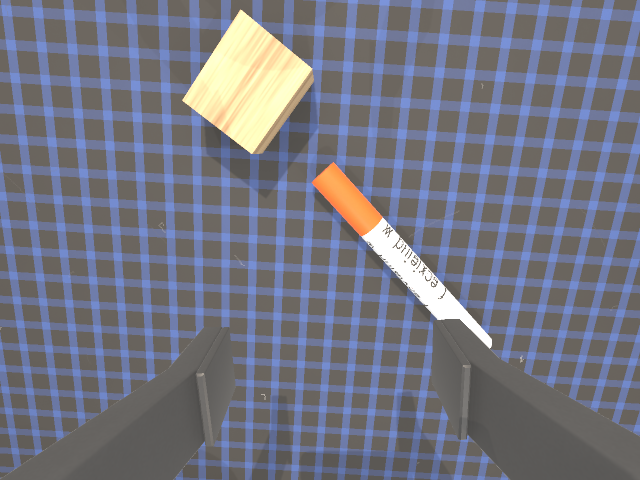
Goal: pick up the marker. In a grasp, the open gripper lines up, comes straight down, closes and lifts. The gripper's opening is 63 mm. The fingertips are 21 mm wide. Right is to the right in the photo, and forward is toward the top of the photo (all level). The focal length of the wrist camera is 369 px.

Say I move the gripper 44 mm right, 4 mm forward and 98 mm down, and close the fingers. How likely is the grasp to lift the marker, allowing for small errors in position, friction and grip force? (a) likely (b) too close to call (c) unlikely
a

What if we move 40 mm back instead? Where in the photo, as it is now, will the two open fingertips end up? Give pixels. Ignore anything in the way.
(239, 461) and (423, 456)

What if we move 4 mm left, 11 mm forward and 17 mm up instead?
(199, 354) and (436, 347)

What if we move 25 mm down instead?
(248, 322) and (413, 316)

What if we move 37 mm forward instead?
(226, 243) and (441, 235)
